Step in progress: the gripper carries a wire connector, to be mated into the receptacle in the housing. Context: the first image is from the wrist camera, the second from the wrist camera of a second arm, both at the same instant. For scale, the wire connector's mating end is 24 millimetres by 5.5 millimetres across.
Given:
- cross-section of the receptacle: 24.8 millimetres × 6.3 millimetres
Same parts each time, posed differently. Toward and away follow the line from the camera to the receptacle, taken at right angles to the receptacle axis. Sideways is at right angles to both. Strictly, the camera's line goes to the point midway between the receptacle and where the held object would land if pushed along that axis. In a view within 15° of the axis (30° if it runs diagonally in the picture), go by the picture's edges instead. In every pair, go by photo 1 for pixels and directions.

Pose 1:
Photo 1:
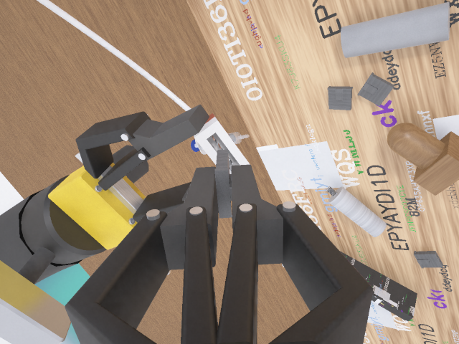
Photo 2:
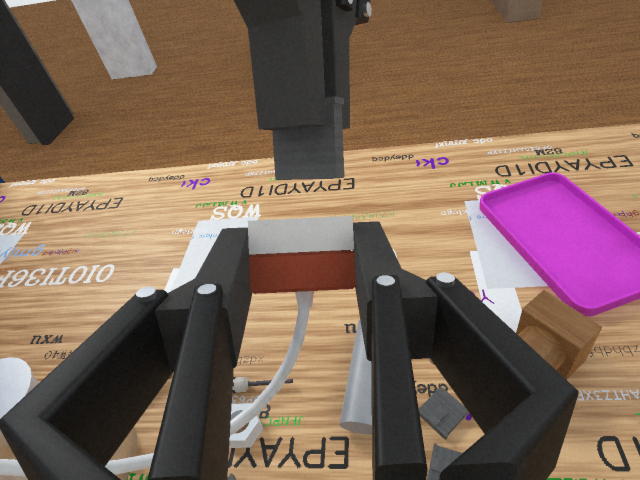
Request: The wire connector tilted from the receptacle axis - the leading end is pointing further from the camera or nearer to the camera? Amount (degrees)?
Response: 2.2° nearer
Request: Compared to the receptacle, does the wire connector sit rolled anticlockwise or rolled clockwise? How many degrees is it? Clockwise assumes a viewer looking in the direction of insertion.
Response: 30.8° clockwise
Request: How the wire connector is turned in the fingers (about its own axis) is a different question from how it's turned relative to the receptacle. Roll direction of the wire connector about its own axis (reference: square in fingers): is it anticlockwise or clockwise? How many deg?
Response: 0.0°
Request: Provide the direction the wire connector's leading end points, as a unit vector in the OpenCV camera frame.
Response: [-0.02, -0.44, 0.90]
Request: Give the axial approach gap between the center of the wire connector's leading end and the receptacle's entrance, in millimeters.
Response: 13

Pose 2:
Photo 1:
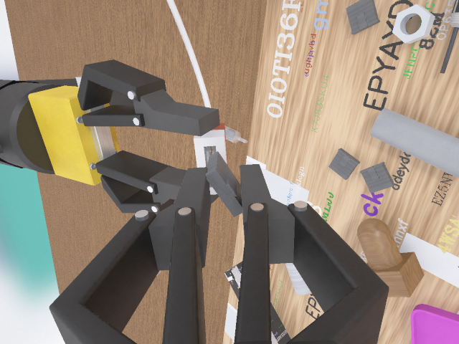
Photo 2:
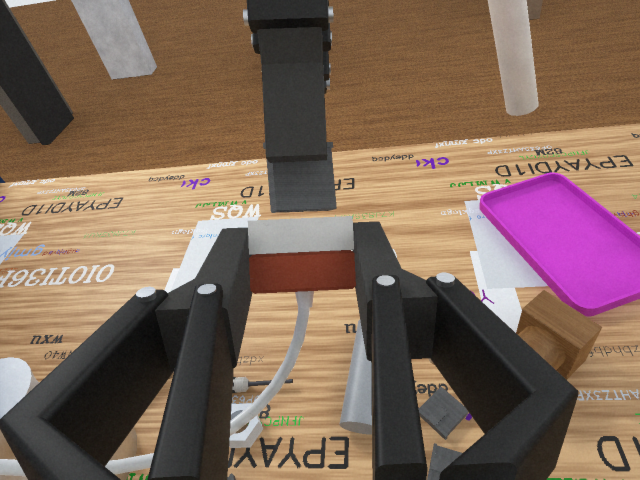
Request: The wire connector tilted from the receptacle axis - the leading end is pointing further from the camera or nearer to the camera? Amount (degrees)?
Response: 2.4° further
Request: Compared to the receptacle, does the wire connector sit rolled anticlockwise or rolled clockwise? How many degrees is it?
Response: 27.8° anticlockwise
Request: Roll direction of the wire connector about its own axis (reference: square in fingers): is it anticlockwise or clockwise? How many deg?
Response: 27.8° anticlockwise
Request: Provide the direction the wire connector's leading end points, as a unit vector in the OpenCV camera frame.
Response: [-0.02, -0.40, 0.92]
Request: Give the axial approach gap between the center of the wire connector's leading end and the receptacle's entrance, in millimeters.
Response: 4
